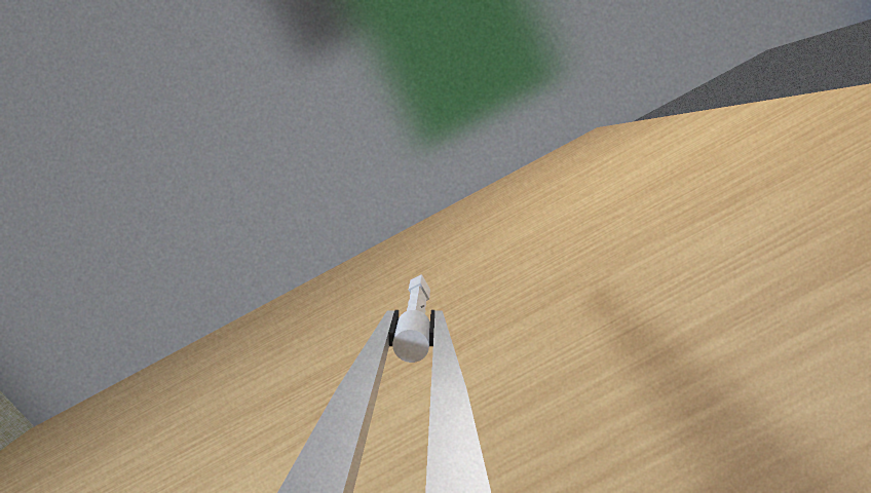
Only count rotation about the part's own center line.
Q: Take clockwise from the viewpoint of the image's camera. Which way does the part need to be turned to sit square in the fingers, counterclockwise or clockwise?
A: Clockwise
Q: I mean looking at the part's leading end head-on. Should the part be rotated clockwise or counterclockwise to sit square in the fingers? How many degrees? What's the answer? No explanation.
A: Counterclockwise, 27°
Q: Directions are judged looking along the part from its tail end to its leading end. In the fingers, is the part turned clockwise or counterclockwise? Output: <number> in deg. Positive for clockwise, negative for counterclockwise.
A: -27
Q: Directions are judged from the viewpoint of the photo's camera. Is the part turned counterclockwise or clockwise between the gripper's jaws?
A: Counterclockwise
